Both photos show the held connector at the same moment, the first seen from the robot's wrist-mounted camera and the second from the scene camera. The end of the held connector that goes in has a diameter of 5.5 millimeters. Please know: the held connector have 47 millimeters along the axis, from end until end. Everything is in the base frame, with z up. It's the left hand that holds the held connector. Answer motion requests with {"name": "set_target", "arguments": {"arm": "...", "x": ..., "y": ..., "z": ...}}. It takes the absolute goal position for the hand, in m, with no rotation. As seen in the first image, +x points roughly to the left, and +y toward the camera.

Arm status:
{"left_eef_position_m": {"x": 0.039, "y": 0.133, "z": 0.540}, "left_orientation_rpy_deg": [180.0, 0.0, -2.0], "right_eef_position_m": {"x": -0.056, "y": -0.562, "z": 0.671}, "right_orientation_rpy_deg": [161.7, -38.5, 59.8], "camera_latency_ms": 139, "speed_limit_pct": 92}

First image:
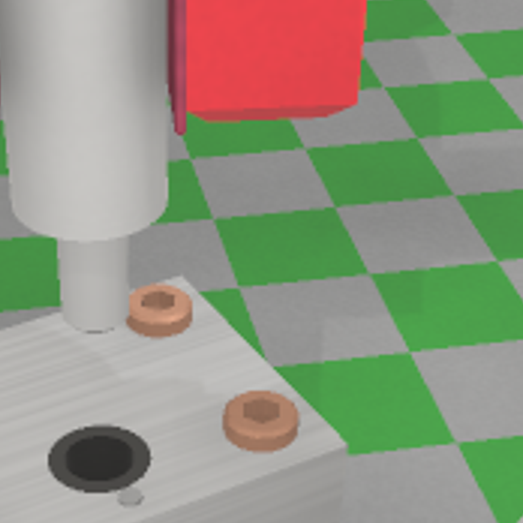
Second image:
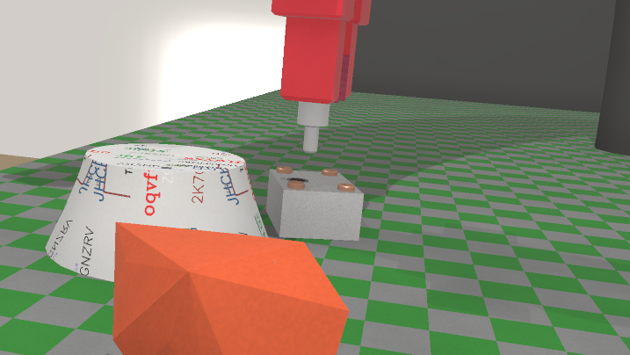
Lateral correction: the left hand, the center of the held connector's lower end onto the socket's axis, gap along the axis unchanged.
{"name": "set_target", "arguments": {"arm": "left", "x": 0.039, "y": 0.137, "z": 0.540}}

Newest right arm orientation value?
[161.7, -38.5, 59.8]
